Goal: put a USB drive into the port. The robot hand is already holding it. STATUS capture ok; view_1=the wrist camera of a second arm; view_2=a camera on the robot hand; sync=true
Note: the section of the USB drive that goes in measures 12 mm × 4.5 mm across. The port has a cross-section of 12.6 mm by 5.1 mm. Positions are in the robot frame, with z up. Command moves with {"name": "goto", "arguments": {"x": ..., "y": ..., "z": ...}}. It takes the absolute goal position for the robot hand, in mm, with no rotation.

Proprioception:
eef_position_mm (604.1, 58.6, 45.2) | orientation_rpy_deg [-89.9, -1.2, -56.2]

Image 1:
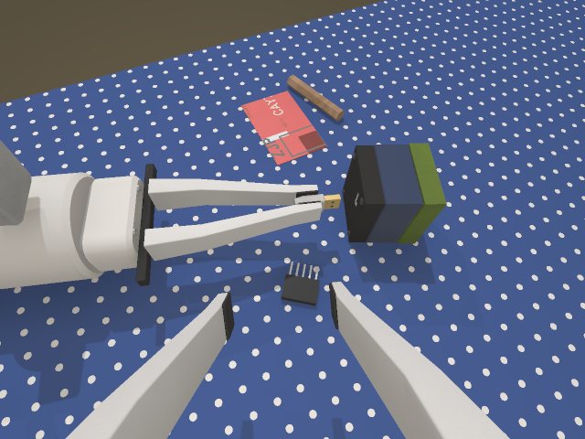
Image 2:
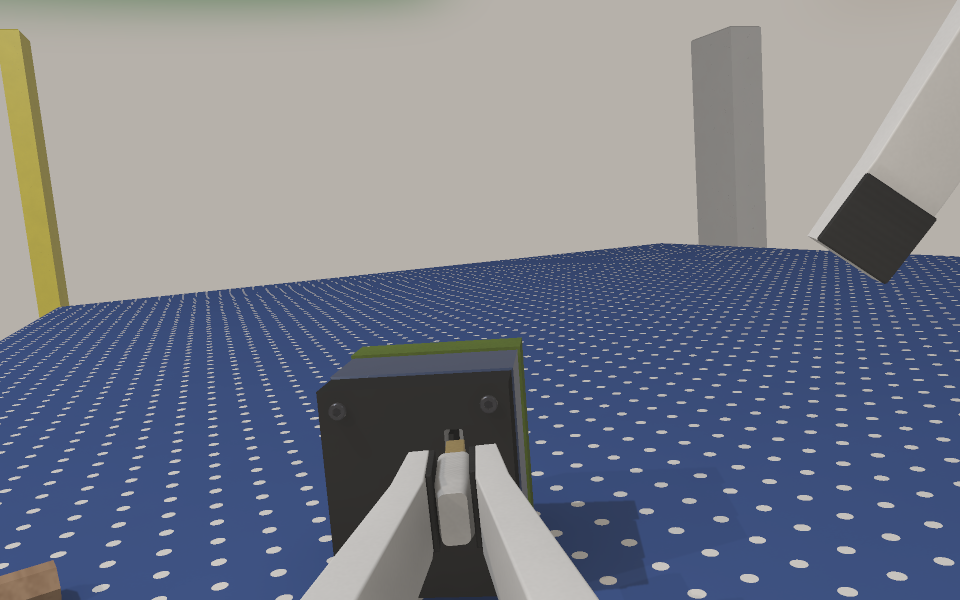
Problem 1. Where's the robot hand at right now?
(604.1, 58.6, 45.2)
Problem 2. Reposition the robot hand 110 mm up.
{"name": "goto", "arguments": {"x": 604.1, "y": 58.6, "z": 155.2}}
